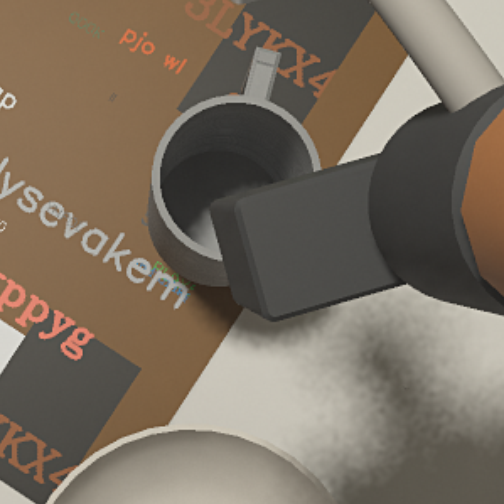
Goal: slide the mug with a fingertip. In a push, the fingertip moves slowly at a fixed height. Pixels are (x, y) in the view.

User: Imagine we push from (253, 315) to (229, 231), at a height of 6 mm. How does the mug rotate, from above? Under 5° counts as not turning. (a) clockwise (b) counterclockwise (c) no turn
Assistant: c
